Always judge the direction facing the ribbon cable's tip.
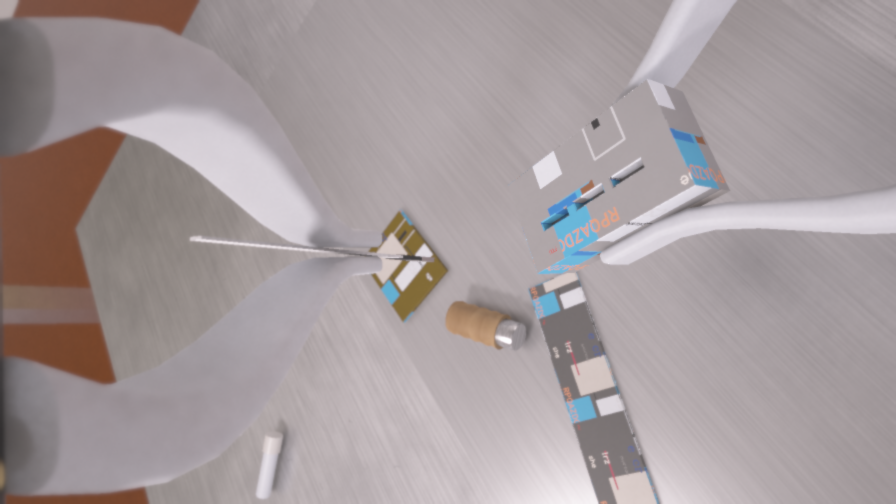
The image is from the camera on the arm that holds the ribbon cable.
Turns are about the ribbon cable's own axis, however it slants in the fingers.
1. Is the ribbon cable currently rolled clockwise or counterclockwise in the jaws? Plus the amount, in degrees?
0°

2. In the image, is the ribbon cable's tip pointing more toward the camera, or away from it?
Away
